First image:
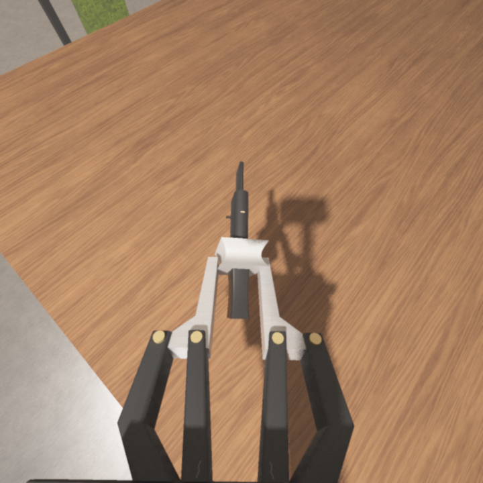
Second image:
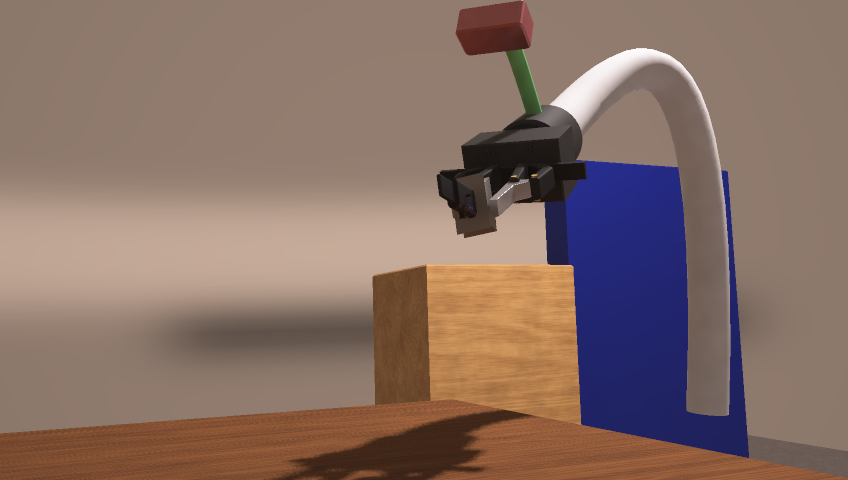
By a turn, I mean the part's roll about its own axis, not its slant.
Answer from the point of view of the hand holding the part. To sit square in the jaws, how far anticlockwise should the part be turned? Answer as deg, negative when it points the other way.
10
